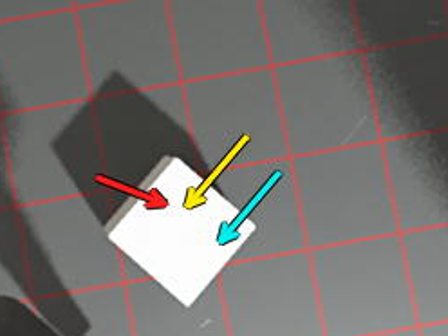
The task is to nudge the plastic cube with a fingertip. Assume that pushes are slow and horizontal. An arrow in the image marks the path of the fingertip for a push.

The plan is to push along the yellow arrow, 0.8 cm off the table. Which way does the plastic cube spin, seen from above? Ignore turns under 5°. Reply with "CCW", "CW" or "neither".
neither
